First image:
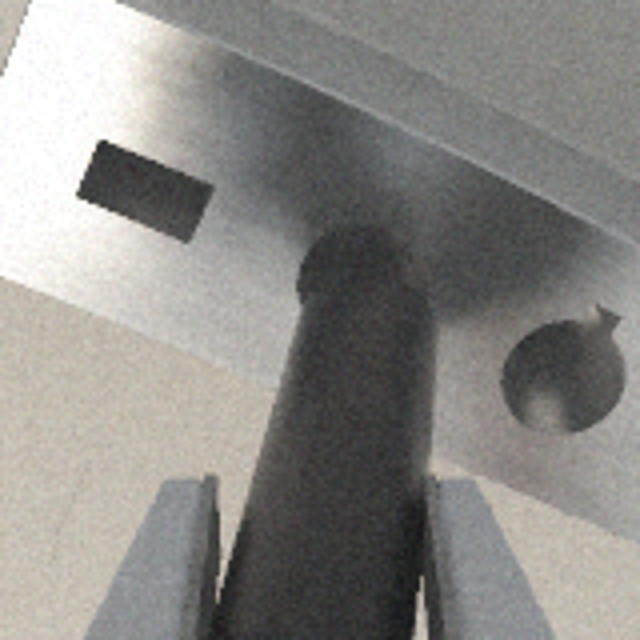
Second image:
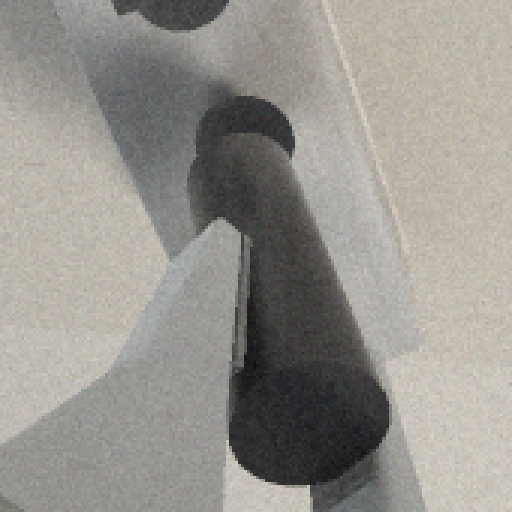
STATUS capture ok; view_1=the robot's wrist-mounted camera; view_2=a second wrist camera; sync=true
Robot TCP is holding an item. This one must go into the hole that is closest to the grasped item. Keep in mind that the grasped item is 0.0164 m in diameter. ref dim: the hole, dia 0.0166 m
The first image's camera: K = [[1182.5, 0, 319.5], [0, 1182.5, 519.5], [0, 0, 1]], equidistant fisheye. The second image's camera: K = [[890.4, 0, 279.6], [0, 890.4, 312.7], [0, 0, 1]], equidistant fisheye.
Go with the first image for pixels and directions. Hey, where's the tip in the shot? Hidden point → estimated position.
[368, 337]
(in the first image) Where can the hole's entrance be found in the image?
[363, 286]
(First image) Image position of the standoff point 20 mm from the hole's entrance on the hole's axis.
[369, 355]
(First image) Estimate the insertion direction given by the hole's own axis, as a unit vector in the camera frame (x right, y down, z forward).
[0.00, -0.55, 0.83]
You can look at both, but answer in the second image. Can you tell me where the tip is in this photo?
[241, 181]
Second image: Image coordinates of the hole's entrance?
[244, 143]
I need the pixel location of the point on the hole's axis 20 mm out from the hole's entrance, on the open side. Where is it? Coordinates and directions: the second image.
[239, 195]
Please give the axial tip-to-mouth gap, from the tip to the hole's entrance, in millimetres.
15.3 mm
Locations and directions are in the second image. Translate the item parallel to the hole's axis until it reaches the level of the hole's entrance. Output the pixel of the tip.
[244, 143]
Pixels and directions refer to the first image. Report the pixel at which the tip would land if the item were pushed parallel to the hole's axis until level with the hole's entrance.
[363, 286]
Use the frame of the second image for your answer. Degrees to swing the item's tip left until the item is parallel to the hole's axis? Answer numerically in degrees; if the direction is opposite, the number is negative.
-9.2
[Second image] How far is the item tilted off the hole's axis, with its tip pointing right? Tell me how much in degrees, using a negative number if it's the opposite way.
-9.2
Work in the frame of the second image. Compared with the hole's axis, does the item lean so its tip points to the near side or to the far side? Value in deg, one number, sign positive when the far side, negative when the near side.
-0.1
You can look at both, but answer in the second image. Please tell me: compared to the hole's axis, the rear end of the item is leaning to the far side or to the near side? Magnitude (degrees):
far side, 0.1°
